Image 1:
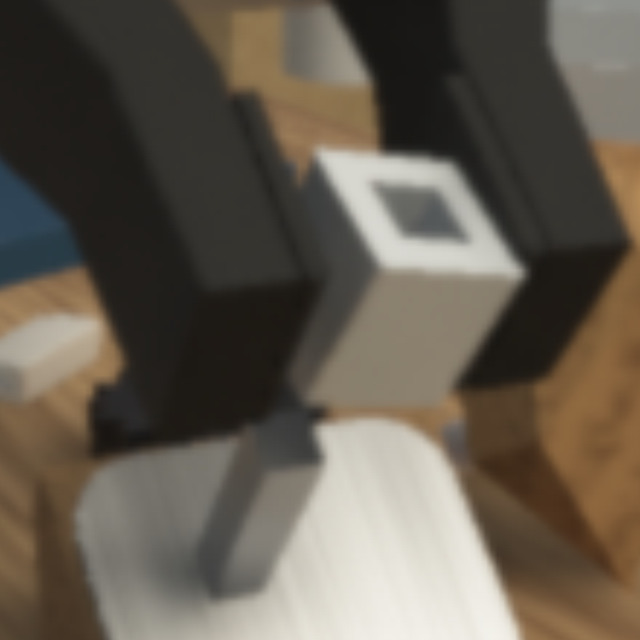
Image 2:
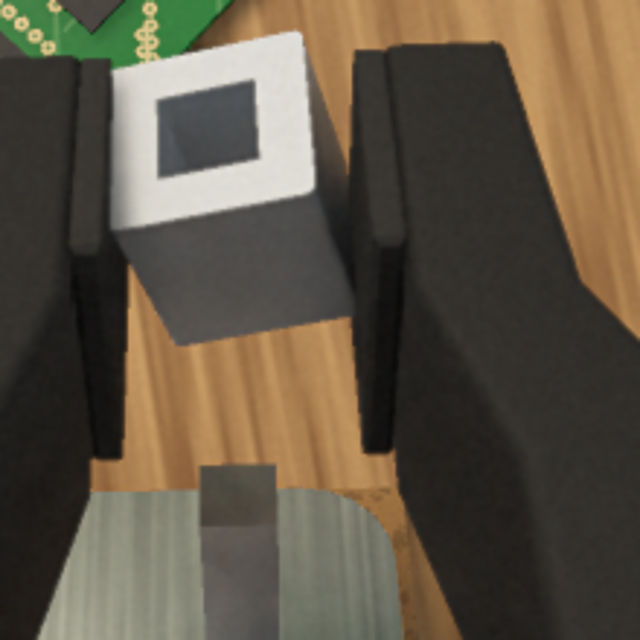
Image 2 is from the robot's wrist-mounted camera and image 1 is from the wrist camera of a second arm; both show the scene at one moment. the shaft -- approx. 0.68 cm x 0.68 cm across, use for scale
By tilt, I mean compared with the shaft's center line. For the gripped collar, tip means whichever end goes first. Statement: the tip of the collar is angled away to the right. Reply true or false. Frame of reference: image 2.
true
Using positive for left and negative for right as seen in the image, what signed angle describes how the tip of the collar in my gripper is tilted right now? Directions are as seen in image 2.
-14°
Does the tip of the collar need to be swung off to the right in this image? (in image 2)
No.
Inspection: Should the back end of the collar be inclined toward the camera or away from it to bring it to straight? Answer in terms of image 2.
The back end should be inclined 11° away from the camera.
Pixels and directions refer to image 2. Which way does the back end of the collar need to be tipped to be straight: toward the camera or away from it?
The back end needs to be tipped away from the camera.
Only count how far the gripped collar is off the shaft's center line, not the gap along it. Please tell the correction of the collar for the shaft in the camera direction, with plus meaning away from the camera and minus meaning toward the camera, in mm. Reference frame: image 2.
-5 mm
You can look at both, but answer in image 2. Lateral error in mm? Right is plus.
2 mm
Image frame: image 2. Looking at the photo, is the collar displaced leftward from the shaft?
No
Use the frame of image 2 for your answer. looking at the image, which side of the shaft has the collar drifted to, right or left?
right
